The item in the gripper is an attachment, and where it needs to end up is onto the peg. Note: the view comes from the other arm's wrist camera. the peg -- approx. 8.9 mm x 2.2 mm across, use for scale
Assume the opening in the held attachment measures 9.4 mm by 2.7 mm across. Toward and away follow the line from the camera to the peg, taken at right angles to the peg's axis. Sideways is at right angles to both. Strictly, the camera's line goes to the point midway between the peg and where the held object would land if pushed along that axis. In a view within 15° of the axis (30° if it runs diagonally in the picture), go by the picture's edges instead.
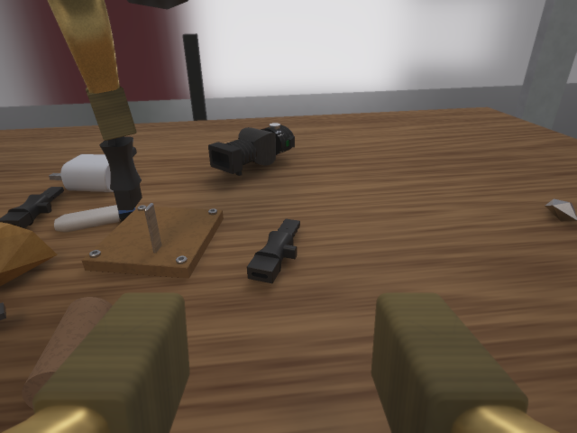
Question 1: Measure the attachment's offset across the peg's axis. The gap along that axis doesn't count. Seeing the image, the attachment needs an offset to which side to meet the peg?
The right
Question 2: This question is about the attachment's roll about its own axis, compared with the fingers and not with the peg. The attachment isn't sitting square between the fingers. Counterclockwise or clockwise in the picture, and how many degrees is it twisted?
Clockwise, 29°
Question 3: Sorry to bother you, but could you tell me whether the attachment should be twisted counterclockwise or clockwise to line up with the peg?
Clockwise
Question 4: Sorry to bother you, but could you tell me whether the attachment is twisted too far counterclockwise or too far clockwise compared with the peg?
Counterclockwise
